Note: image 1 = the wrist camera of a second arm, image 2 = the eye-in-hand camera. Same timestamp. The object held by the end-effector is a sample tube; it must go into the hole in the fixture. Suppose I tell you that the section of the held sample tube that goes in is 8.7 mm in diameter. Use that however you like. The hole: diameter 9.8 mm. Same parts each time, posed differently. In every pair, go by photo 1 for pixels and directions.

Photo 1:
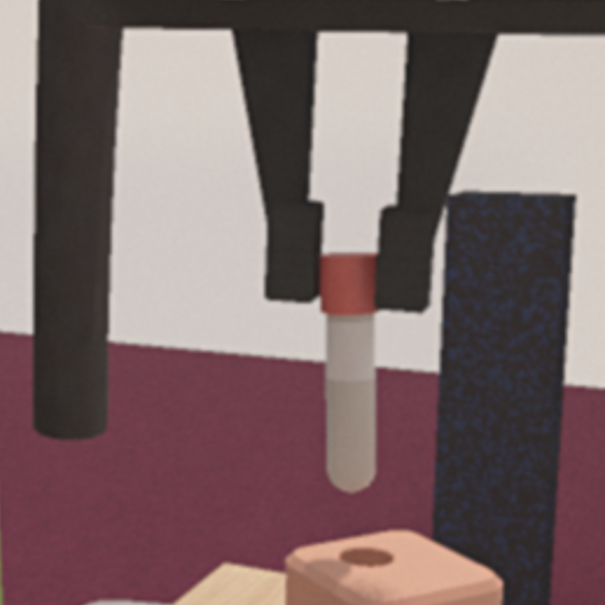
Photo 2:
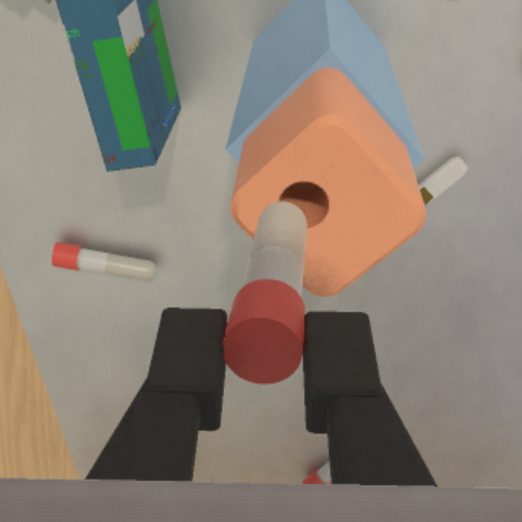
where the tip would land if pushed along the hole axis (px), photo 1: (349,548)
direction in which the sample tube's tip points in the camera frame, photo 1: [0.03, 0.99, 0.17]

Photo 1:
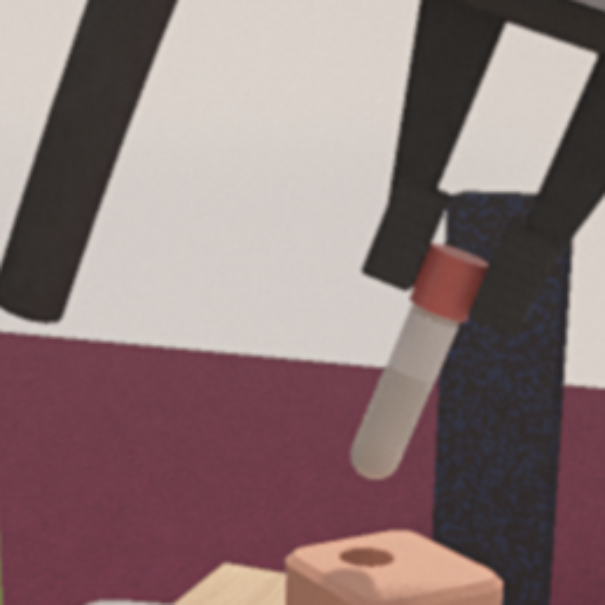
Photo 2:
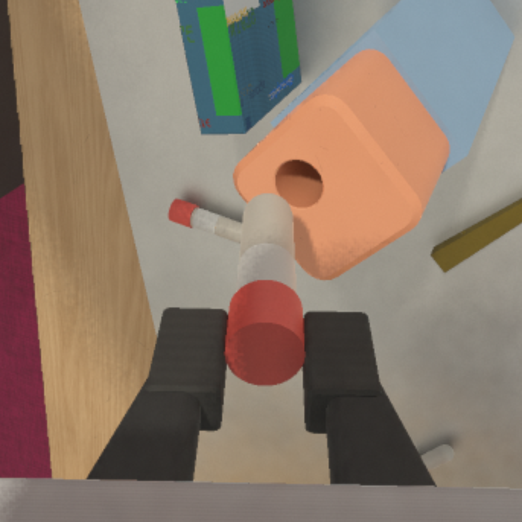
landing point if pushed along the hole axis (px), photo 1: (364,552)
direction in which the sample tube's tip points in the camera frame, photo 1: [-0.33, 0.90, 0.29]

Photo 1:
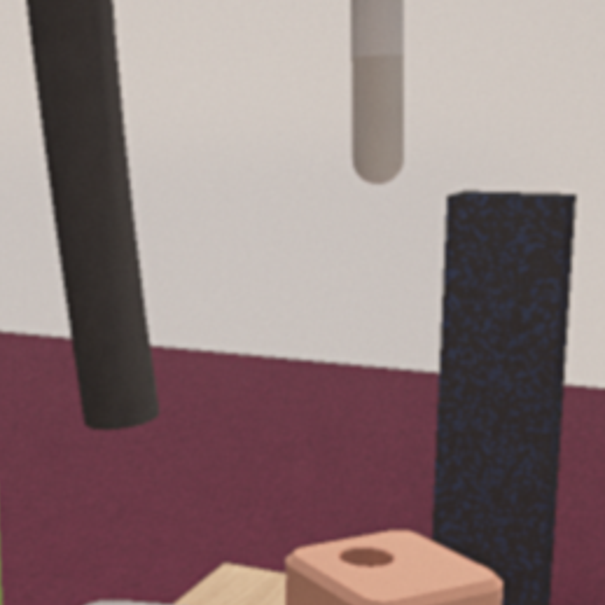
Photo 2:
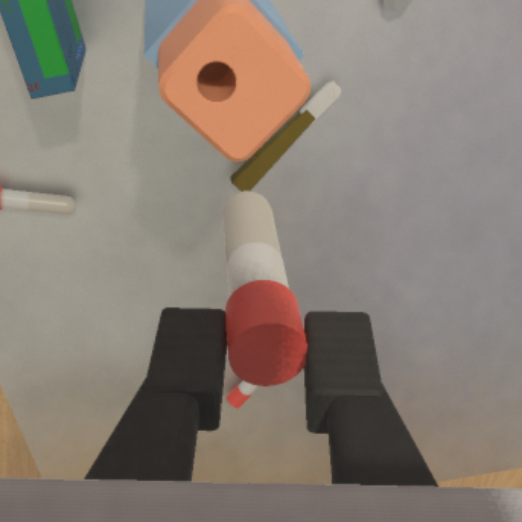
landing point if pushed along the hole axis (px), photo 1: (366,560)
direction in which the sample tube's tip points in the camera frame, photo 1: [0.04, 0.98, 0.22]

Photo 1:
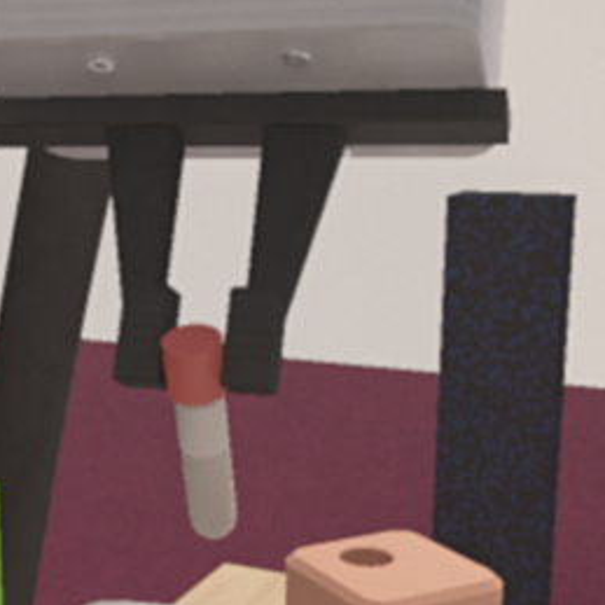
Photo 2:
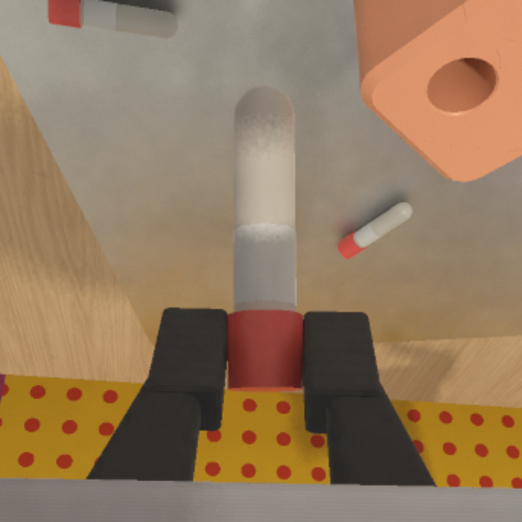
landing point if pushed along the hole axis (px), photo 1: (215,538)
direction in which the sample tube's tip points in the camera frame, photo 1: [0.11, 0.83, 0.54]
